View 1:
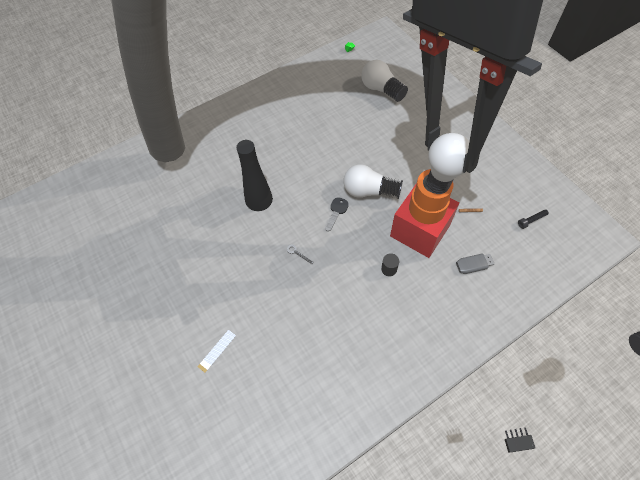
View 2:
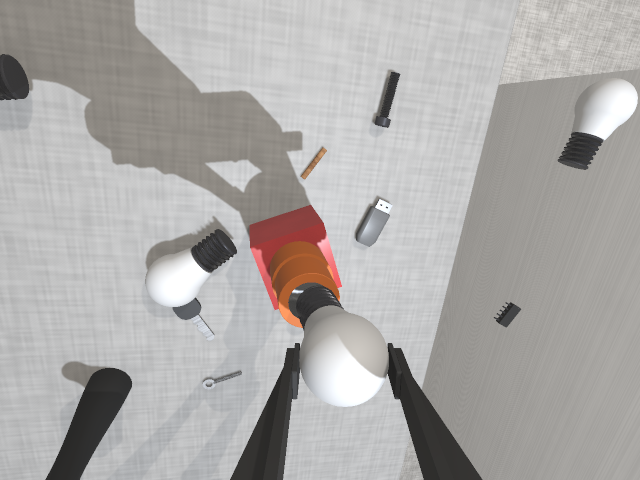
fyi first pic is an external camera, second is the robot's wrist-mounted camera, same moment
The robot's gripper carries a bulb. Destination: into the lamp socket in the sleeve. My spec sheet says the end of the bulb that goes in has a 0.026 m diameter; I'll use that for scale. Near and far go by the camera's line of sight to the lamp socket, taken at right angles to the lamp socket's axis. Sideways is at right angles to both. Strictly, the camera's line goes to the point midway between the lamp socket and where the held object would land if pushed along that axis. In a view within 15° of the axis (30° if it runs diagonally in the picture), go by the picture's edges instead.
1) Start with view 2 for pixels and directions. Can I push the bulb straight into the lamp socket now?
Not yet. Swing the bulb's back end 4.1° to the left, pivoting on its leading end. Move the bulb 3 mm to the left and 1 mm toward the viewer. Then guide it straight in.
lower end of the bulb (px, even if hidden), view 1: (437, 184)
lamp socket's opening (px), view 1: (435, 183)
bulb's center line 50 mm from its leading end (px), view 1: (449, 157)
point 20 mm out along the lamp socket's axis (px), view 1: (438, 172)
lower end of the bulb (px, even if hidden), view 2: (315, 303)
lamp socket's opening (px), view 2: (309, 301)
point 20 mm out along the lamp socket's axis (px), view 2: (315, 319)
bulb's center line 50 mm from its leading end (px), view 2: (341, 353)
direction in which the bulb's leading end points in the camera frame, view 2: [-0.27, -0.34, 0.90]
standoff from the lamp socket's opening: 2 mm
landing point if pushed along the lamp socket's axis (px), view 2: (314, 301)
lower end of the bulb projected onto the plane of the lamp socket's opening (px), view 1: (437, 185)

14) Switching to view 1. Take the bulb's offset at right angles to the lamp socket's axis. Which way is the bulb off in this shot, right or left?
It's off to the right.

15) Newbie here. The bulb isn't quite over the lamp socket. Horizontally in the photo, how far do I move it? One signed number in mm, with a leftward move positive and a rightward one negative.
+3 mm
